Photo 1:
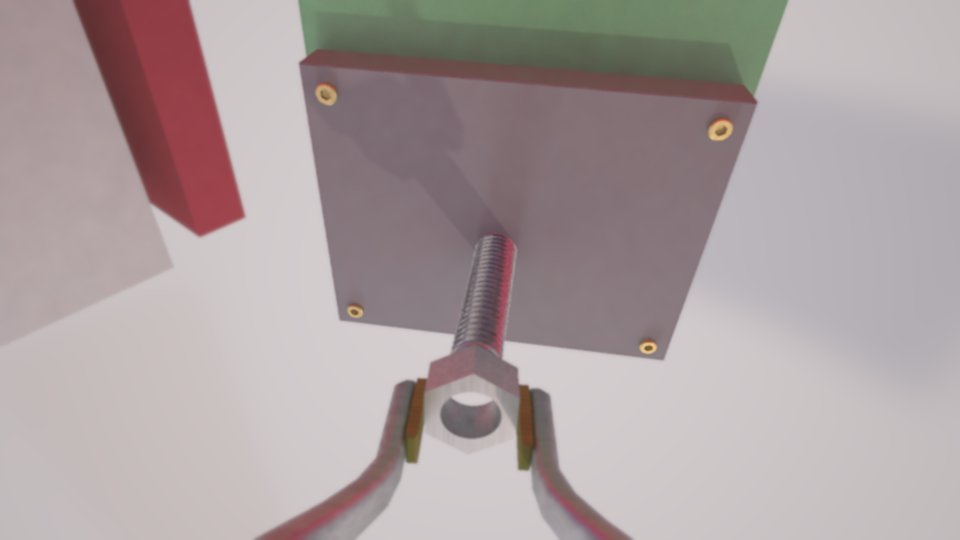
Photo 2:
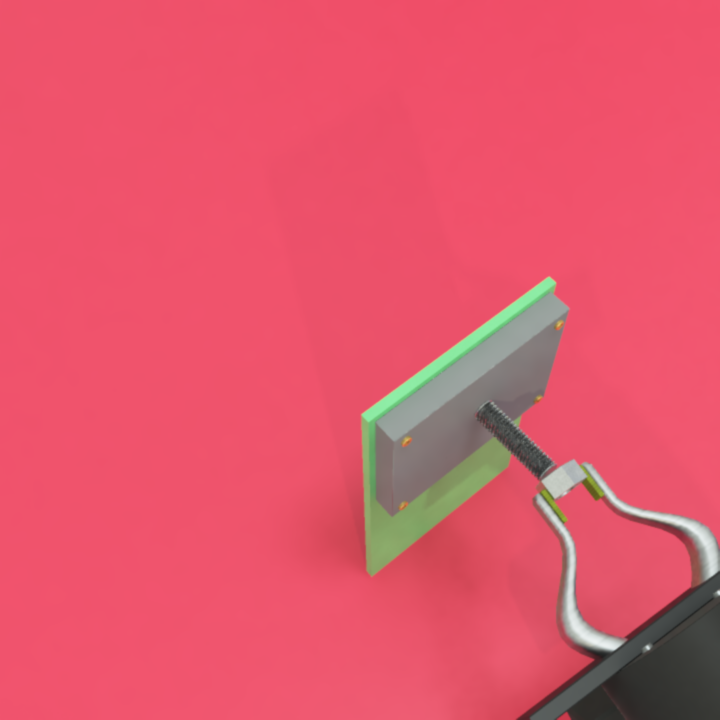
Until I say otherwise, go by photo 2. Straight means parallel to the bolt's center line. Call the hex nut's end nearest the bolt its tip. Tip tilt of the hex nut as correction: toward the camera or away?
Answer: As correction, the tip should be tilted 6° away from the camera.

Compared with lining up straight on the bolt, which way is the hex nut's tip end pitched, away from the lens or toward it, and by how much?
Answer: Toward the lens, 6°

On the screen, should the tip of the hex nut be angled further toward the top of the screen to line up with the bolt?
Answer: No

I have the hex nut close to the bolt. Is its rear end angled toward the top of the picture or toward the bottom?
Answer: Bottom

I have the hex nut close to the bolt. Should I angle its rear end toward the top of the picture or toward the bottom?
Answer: Top

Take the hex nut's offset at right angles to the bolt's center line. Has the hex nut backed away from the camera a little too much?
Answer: No

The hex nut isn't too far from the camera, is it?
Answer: No, it isn't.

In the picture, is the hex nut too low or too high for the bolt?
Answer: It's too high in the picture.

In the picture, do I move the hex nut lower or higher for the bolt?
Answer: Move it lower in the picture.
